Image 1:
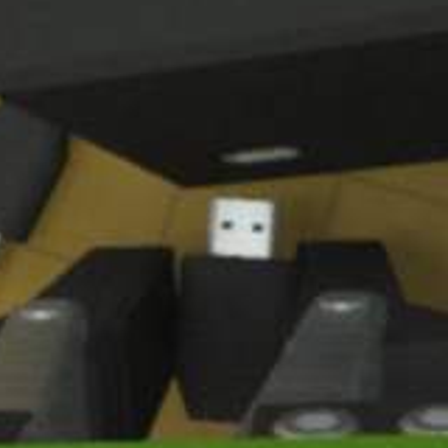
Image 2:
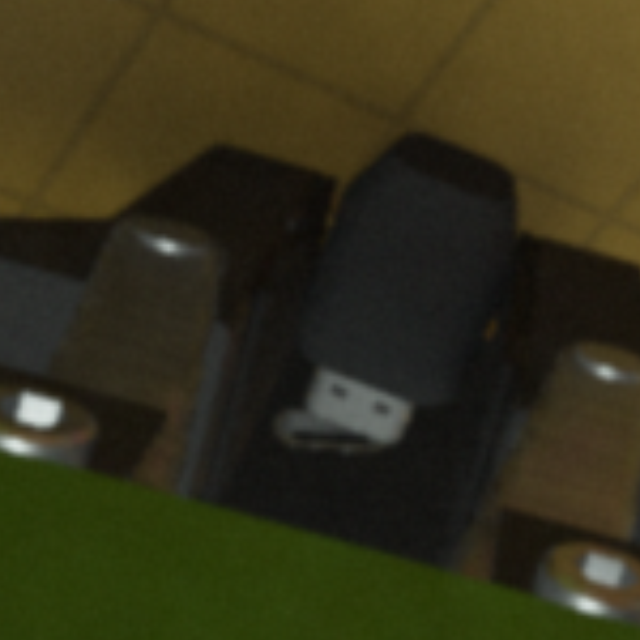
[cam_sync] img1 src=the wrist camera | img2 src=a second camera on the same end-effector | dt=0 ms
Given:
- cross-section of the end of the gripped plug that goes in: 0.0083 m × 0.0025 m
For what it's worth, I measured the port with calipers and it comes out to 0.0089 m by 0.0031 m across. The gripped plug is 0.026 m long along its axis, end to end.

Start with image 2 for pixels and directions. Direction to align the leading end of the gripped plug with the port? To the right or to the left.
left

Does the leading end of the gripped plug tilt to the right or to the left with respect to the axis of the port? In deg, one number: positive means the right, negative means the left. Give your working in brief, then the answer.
Leading end at (352, 420)
20 mm back along its center line: (428, 232)
If it were straight, that would be at (399, 235)
The difference has a component of 27.5 px to the right
At about 13.25 px/mm, that's 27.5 / 13.25 = 2.1 mm
Its tail end leans asin(2.1 / 20) = 6° that way, so its leading end points to the left
Final answer: -6

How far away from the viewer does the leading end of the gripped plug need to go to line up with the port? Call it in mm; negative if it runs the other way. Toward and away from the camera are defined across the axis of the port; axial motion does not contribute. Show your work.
Image 2: leading end at (352, 420), port at (333, 430)
Image 1: leading end at (245, 200), port at (260, 155)
Let g be the gap along the axis, d the offset away from image 2's camera, and s the offset to the right in image 2
s ≈ 1.3 mm
In image 2 it looks 1.1 mm out along the axis: 0.71 g + 0.7 d = 1.1
In image 1 it looks 5.3 mm out along the axis: 0.97 g + 0.25 d + 0.03 s = 5.3
Solving: g = 6.8 mm, d = -5.3 mm
Final answer: 5.3

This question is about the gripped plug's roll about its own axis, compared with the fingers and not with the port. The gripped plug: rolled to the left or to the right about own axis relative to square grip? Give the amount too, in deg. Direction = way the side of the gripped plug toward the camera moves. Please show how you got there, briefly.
Across its leading end, its midline runs from (305, 401) to (398, 438)
Square in the fingers, that would run from (304, 403) to (399, 437)
So it's rolled about 3° to the left
Final answer: left, 3°

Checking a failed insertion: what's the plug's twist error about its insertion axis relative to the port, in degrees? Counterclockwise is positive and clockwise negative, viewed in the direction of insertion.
-19°

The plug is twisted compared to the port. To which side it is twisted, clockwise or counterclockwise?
Clockwise

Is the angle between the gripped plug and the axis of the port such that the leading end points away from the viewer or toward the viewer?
toward

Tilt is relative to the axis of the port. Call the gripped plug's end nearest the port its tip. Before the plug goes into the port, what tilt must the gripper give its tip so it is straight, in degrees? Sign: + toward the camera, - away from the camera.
-4°

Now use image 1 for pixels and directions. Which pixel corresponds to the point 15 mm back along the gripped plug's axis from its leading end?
(236, 325)

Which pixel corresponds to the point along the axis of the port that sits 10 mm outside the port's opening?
(262, 234)

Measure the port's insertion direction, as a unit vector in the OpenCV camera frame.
[-0.03, -0.99, 0.16]

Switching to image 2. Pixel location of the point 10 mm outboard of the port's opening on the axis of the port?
(354, 346)

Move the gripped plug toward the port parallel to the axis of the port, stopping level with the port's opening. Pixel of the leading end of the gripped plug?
(337, 476)

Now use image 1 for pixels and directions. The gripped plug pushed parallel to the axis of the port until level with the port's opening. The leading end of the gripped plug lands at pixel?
(244, 145)

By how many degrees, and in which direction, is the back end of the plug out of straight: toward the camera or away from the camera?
5°, away from the camera

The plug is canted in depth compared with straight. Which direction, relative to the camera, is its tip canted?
Toward the camera
